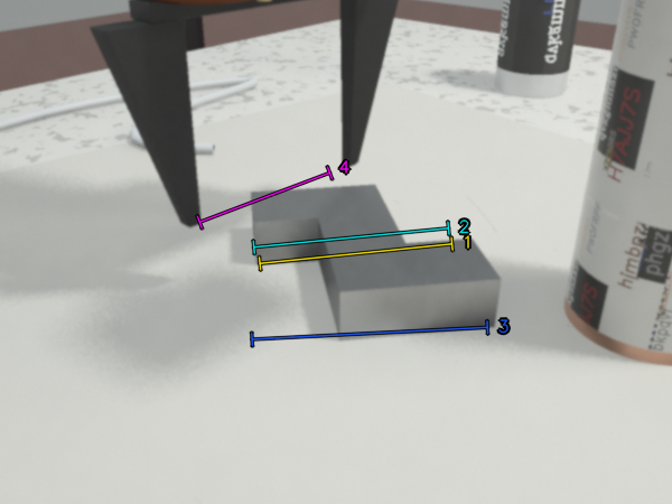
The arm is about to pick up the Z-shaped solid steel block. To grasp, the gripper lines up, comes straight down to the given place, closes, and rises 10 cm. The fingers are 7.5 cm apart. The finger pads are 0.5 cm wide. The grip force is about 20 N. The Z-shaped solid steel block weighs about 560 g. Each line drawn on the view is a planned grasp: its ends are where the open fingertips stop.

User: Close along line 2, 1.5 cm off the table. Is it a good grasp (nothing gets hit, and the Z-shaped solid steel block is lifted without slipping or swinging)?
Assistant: Yes.
